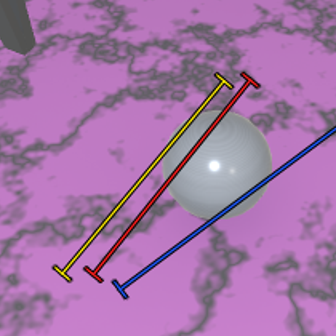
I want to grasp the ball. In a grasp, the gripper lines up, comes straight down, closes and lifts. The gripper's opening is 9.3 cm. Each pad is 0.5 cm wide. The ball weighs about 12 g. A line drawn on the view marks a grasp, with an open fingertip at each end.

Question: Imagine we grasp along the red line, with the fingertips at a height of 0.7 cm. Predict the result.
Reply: It slips out as the fingers close.
